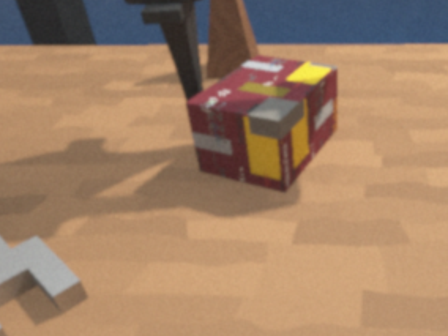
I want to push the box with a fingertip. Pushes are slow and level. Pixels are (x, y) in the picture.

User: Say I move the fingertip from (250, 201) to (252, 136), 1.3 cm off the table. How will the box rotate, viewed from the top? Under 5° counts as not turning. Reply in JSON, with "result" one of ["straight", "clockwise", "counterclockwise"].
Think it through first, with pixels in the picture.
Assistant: In the picture, it goes mostly up.
The center of mass is at (270, 117). Projected to the push's height, it's at (271, 131).
The push's line passes left of the center of mass.
Pushing up, left of the center of mass, turns it clockwise.
Answer: {"result": "clockwise"}
